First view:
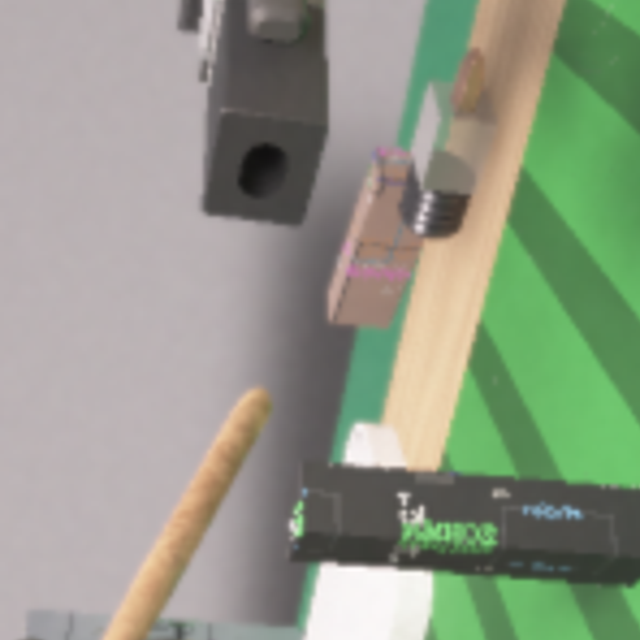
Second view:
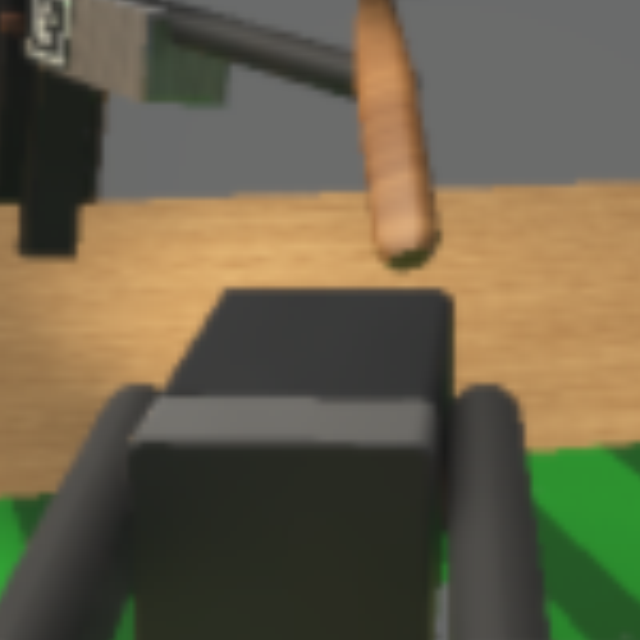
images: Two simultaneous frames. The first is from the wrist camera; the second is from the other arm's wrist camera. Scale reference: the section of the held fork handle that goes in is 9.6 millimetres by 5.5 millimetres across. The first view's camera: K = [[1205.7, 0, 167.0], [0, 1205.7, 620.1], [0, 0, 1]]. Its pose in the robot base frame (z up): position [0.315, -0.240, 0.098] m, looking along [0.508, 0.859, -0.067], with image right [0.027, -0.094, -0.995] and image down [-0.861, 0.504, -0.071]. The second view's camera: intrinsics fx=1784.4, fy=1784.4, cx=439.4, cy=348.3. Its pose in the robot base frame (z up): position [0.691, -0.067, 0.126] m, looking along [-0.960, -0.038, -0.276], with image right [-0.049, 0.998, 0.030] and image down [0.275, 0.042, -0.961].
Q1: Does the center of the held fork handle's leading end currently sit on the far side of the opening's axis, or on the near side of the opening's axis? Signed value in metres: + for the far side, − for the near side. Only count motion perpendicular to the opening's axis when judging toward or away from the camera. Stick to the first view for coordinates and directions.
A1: 0.0041
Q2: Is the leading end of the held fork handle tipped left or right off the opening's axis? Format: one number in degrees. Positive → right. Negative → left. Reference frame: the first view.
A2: 18
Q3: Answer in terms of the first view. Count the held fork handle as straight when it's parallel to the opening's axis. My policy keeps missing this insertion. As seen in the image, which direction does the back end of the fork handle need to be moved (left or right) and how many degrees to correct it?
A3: Right, 18 degrees
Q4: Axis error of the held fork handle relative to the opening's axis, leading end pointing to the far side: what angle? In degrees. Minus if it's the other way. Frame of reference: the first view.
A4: 12
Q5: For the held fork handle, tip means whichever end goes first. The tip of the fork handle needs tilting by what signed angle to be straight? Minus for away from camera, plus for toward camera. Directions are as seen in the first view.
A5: +12°
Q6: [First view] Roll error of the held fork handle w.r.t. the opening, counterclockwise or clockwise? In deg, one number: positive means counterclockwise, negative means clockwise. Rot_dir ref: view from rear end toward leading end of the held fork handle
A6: -17
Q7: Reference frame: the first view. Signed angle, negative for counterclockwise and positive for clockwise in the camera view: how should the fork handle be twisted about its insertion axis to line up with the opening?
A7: -17°
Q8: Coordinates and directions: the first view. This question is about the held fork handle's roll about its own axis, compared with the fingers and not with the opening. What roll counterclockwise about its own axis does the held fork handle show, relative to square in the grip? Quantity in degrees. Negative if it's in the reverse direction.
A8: -27
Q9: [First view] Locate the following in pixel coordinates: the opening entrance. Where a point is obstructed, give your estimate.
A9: x=263, y=171
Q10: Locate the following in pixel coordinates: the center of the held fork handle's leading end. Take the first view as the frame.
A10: x=258, y=400
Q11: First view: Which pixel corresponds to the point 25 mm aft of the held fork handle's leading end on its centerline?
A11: x=208, y=490
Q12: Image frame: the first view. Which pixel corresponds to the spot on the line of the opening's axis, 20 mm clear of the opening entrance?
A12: x=262, y=244
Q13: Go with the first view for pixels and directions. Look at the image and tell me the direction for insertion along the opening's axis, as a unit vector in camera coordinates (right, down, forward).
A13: [0.05, -0.86, 0.51]
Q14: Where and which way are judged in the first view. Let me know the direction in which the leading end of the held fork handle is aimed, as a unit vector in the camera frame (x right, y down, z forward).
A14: [0.37, -0.69, 0.62]
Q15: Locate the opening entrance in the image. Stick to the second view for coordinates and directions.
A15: x=338, y=381
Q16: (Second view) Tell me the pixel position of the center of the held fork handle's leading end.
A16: x=409, y=260
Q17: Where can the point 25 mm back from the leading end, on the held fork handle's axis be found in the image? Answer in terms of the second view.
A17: x=396, y=163
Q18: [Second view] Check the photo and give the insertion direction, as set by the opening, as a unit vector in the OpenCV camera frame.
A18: [-0.05, 0.30, -0.95]
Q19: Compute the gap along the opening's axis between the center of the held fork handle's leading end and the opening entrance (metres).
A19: 0.0542
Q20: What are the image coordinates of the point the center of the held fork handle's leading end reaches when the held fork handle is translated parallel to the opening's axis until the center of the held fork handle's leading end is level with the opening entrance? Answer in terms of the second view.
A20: x=376, y=385
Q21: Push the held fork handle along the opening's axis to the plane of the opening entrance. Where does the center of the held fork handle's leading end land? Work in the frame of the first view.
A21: x=261, y=189
